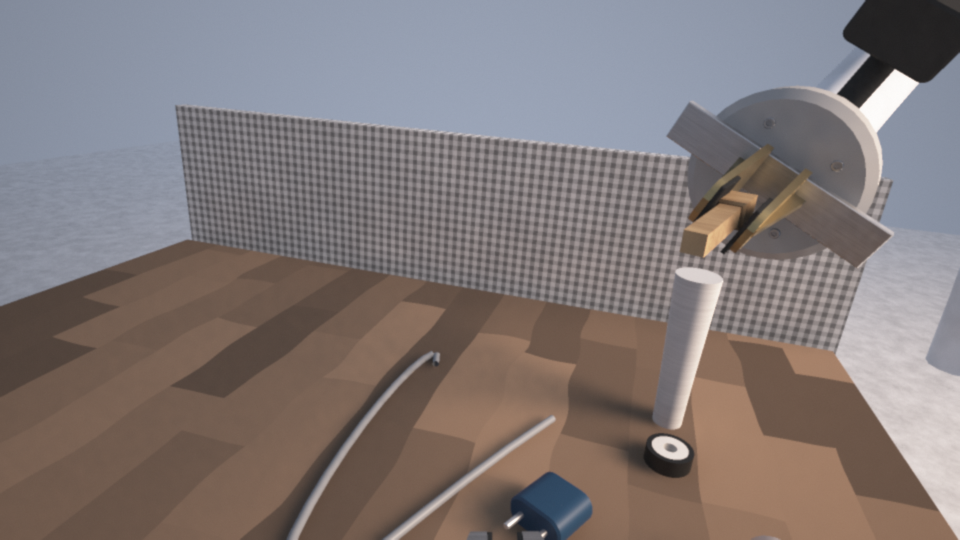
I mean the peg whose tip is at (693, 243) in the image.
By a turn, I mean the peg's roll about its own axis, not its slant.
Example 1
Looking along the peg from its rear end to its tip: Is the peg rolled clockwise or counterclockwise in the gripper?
clockwise

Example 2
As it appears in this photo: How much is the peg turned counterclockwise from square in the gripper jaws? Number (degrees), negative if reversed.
+26

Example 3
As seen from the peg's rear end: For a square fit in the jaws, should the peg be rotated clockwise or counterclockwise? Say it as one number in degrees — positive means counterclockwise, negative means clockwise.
+26
